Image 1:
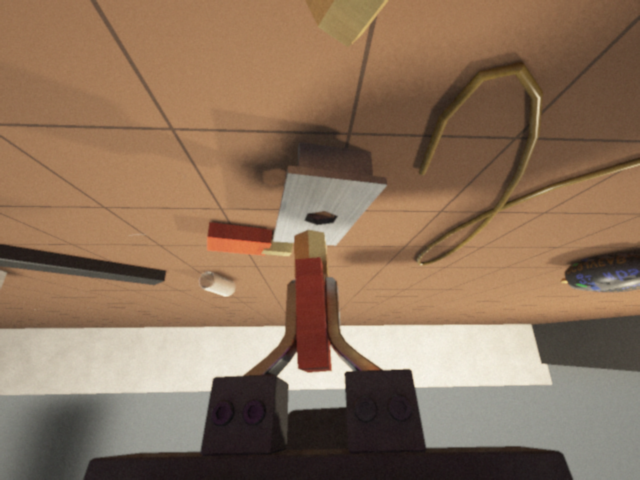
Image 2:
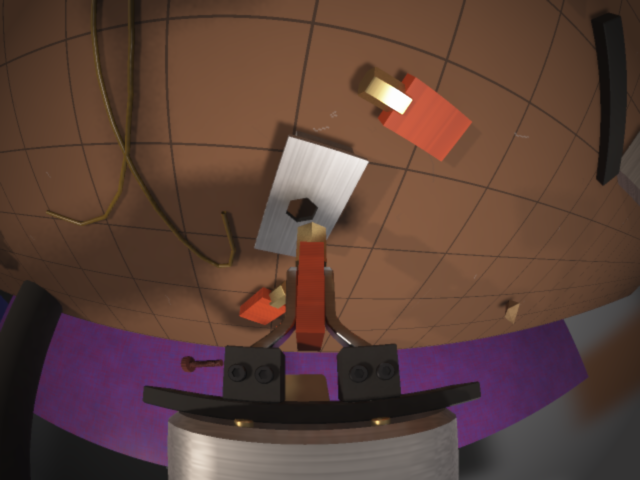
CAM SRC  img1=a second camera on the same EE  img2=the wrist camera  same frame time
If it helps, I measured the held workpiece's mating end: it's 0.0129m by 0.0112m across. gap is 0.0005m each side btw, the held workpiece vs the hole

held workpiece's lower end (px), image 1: (310, 237)
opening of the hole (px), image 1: (320, 218)
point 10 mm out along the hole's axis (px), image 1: (321, 242)
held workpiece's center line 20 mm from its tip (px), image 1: (312, 289)
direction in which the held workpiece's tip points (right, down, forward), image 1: [-0.06, -0.88, 0.47]
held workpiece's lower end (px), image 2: (311, 231)
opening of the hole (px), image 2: (301, 210)
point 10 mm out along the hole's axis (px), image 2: (302, 226)
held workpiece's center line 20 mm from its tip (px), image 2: (310, 275)
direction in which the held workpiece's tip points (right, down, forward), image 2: [0.01, -0.77, 0.63]
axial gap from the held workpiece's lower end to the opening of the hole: 9.2 mm
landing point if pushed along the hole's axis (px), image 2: (310, 217)
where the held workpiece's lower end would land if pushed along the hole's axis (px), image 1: (310, 214)
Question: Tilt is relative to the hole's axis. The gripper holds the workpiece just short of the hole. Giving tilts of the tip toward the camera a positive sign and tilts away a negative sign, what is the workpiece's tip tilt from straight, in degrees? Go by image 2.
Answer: +7°
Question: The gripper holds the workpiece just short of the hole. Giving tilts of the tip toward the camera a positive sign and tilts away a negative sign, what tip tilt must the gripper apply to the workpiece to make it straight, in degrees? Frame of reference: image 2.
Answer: -7°
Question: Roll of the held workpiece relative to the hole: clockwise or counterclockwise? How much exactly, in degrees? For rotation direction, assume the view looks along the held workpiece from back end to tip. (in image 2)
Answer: 18° counterclockwise
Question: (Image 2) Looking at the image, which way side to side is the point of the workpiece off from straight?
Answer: Right
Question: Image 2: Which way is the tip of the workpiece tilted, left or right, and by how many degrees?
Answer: Right, 4 degrees
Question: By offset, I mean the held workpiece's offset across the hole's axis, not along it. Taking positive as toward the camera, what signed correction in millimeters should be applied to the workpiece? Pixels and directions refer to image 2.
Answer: +3.9 mm
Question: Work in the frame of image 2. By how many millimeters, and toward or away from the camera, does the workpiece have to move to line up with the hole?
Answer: 3.9 mm toward the camera.
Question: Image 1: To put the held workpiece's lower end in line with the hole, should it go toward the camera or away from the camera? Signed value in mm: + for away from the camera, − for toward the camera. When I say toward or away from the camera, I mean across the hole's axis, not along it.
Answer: 3.4
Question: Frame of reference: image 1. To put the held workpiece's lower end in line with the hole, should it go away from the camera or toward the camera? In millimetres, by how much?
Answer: 3.4 mm away
